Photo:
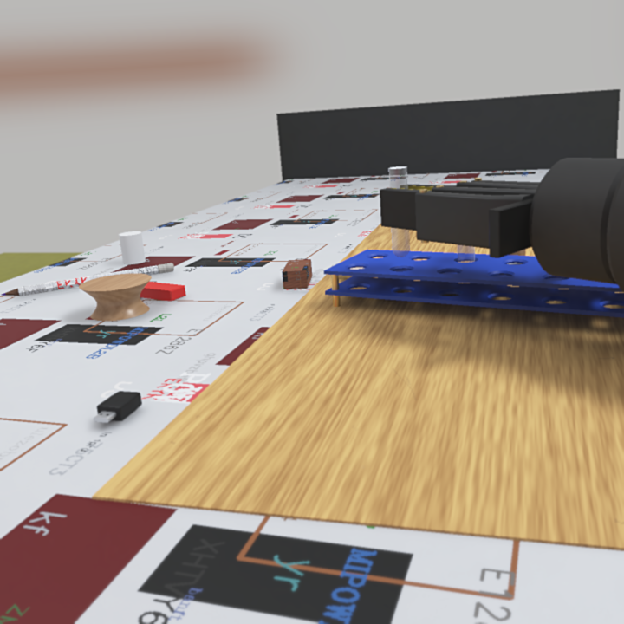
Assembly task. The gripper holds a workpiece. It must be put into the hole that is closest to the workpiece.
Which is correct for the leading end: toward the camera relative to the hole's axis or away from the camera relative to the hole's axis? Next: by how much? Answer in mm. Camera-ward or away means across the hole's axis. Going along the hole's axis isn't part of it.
Unclear from this view: somewhere between 5.0 mm toward and 7.0 mm away. I'd look again from closer, or from another side.
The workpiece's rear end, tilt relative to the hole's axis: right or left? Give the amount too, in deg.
0°
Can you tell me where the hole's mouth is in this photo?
(401, 268)
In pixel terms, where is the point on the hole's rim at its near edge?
(401, 271)
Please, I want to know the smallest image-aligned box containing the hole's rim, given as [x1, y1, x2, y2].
[391, 266, 412, 271]
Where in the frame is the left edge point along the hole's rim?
(391, 269)
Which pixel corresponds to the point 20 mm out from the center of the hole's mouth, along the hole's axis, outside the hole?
(400, 238)
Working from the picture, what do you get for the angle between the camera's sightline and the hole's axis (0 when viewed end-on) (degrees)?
77°
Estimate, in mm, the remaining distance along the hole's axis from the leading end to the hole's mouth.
7.9 mm
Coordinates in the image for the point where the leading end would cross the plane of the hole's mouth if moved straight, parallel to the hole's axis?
(401, 268)
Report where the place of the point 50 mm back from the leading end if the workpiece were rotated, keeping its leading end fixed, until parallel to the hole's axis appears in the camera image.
(398, 180)
